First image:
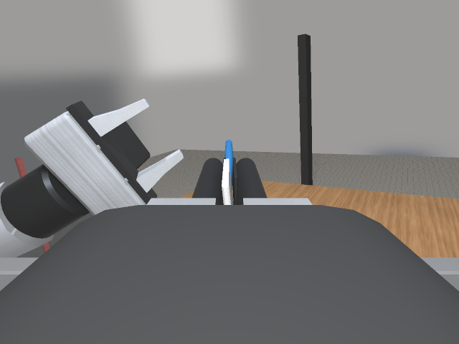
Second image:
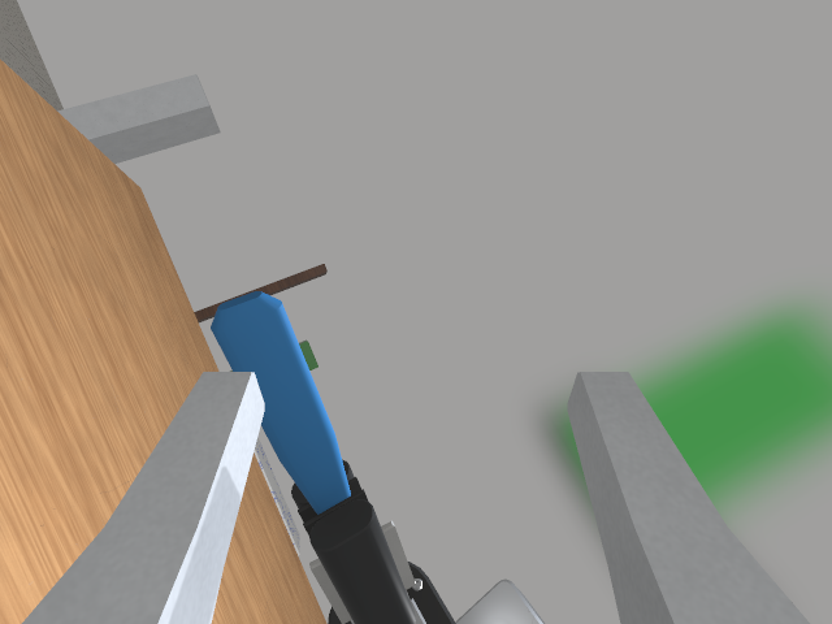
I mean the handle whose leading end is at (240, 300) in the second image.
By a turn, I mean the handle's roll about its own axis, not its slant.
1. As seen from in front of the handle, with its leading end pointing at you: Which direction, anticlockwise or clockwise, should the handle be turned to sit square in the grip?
Anticlockwise
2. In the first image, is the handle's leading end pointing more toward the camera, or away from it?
Away
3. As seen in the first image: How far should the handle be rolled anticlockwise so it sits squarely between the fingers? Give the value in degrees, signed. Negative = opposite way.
-5
